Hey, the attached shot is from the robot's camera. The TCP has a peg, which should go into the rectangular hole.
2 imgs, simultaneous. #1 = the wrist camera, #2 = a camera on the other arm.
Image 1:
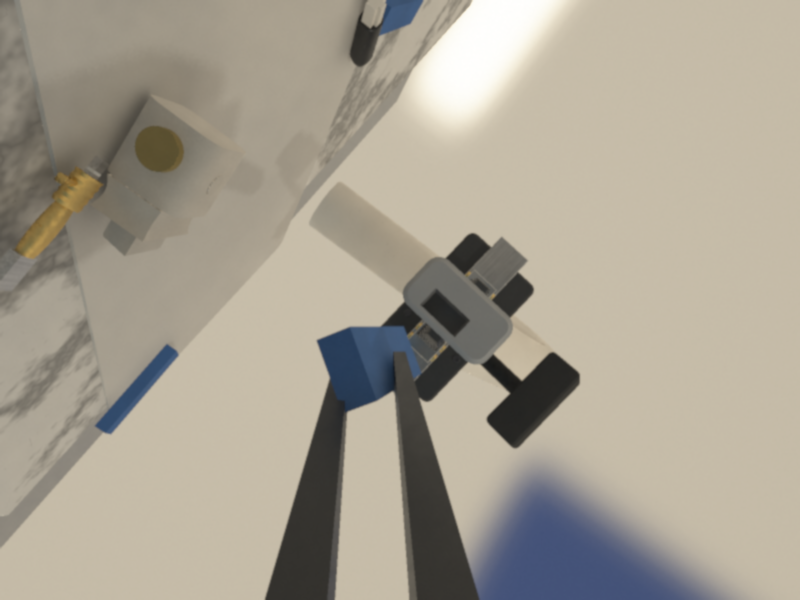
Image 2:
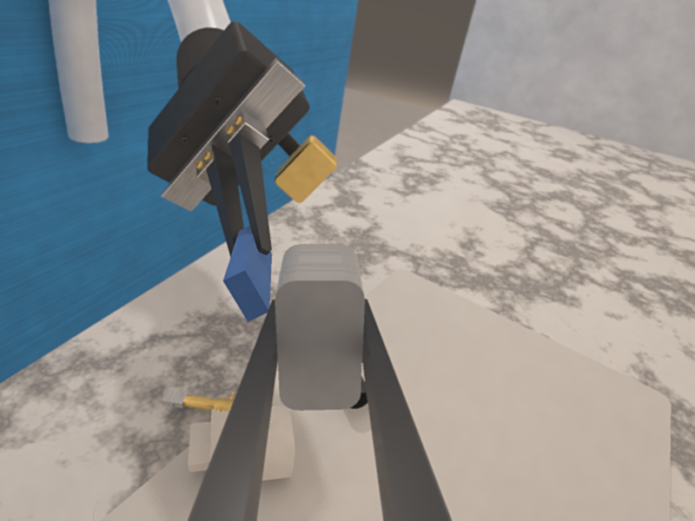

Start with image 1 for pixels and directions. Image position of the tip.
(401, 354)
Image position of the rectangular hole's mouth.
(445, 312)
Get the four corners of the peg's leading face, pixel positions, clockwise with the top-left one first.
(381, 335), (403, 326), (421, 373), (399, 381)
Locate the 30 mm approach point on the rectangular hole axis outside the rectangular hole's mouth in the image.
(446, 310)
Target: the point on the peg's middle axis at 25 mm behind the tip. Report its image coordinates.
(388, 357)
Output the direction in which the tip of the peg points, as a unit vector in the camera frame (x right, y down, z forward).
[0.19, 0.05, 0.98]
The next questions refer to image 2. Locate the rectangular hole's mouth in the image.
(308, 308)
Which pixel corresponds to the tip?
(246, 296)
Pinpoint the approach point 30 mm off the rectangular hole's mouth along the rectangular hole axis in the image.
(310, 274)
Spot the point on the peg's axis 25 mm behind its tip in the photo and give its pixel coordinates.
(250, 274)
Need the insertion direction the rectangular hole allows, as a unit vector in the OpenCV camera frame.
[0.06, 0.40, -0.92]
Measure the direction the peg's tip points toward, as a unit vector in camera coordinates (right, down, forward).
[0.14, 0.32, -0.94]
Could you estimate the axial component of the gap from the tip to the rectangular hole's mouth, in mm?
12.0
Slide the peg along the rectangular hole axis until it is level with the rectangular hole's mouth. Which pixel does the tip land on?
(241, 312)
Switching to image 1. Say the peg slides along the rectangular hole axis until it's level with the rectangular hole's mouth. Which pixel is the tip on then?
(403, 352)
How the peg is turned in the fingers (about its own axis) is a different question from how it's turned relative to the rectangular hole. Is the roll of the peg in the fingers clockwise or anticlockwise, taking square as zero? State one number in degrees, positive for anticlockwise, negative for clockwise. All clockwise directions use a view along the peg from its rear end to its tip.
20.8
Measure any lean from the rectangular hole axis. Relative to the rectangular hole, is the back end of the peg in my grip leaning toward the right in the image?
No
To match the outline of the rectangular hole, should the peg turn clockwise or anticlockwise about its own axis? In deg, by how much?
25.2° anticlockwise
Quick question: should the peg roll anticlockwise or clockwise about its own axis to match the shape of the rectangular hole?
Anticlockwise
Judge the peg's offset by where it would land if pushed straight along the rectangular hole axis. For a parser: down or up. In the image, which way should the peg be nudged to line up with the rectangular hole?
up
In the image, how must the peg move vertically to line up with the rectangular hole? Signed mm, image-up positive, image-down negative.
+17.1 mm
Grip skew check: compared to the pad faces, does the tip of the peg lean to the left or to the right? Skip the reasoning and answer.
Right
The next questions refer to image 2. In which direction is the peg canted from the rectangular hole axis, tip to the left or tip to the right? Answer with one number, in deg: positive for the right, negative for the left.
3.9
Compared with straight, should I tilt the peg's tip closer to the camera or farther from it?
Farther from the camera.
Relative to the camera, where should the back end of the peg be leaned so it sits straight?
Toward the camera
